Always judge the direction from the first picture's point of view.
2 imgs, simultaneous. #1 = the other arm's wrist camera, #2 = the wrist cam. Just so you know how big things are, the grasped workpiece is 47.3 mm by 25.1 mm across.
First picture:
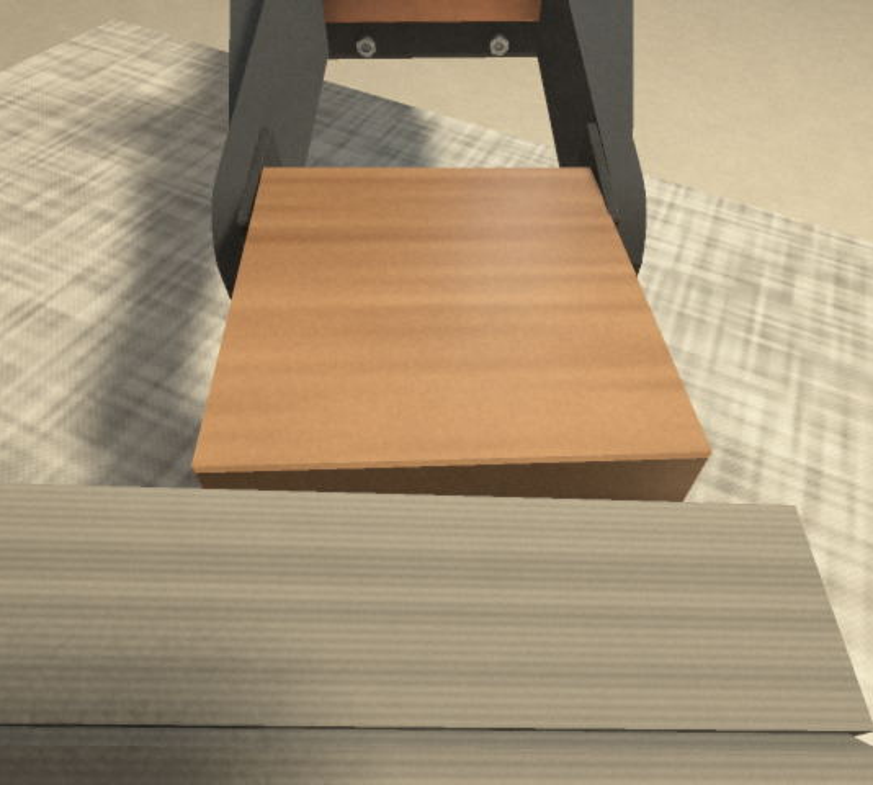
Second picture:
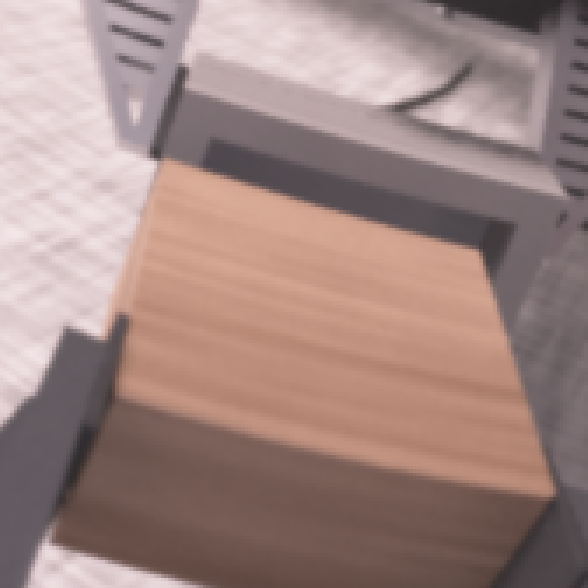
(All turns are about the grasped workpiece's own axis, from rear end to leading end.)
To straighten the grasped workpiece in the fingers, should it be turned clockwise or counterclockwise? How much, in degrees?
2° counterclockwise
